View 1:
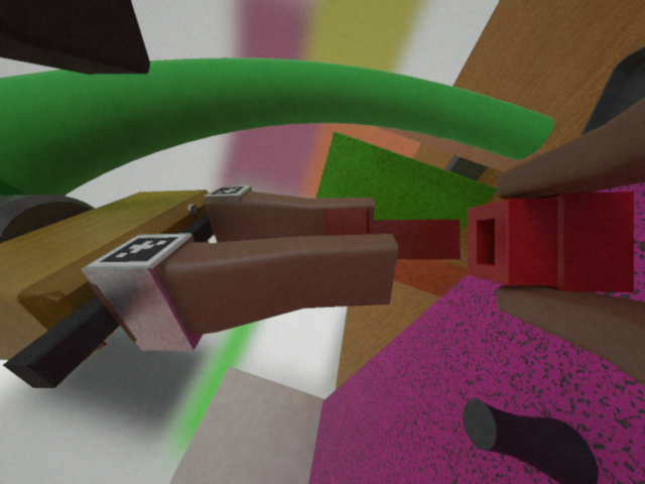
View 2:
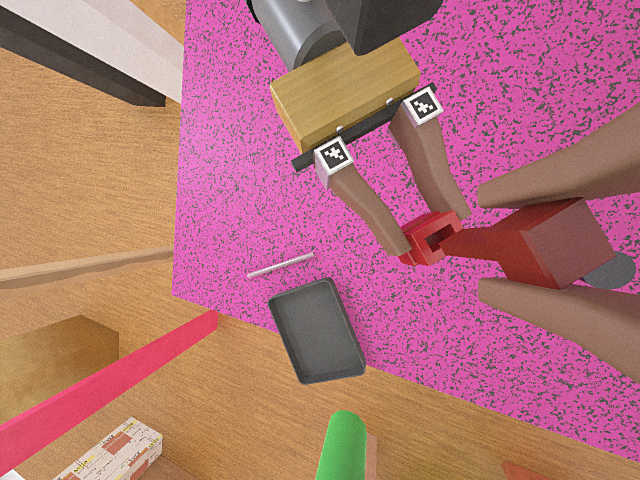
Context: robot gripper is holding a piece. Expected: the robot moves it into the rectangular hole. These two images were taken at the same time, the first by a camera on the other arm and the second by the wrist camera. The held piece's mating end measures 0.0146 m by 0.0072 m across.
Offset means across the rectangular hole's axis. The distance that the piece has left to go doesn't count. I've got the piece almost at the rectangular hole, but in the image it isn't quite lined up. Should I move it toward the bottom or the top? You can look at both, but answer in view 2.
top

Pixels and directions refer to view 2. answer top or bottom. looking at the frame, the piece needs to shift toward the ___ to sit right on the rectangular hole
top

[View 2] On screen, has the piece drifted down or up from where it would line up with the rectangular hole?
Down

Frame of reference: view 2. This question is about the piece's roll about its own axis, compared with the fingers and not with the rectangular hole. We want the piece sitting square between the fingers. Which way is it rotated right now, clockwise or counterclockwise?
Right now it's rotated counterclockwise, by 31°.

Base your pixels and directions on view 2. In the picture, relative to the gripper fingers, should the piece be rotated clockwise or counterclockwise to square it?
It should be rotated clockwise.
